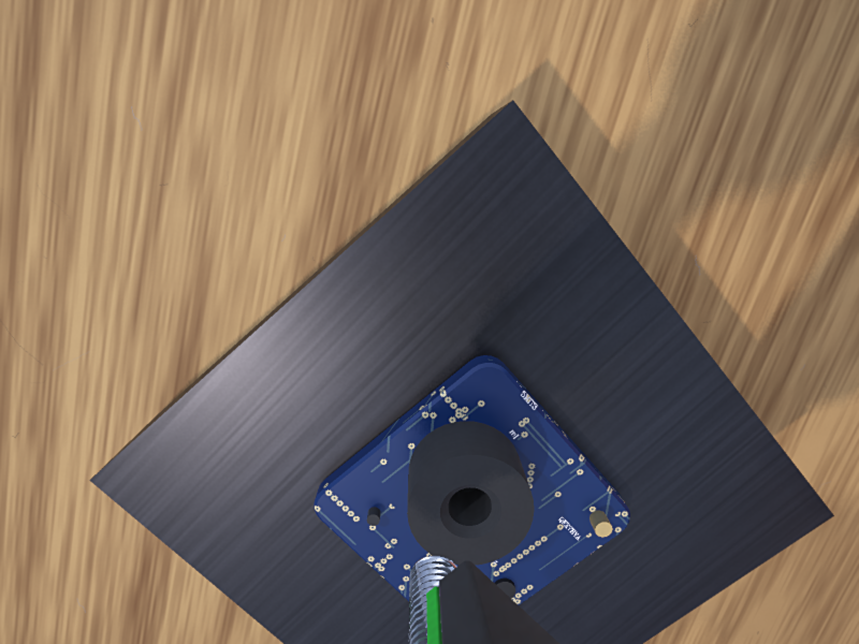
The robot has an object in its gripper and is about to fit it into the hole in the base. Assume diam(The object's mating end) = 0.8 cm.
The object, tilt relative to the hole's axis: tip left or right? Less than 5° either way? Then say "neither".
neither

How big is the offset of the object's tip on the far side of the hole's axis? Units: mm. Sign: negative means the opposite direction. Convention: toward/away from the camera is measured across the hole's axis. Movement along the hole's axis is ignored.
-9.6

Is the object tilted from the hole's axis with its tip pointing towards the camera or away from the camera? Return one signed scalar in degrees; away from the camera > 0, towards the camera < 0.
0

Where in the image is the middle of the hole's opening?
(470, 511)

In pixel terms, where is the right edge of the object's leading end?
(458, 572)

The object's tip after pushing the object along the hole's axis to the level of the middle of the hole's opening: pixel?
(430, 475)

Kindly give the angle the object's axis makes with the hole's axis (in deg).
0°
